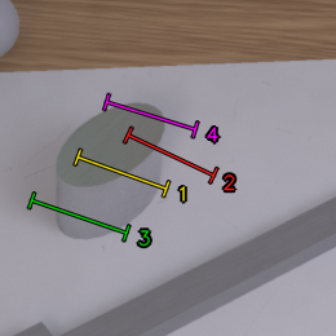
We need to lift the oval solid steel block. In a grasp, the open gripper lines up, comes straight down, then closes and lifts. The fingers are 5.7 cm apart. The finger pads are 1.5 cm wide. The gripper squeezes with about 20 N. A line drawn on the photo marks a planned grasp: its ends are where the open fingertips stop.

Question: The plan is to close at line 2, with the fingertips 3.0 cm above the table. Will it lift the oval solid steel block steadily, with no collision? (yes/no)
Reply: no
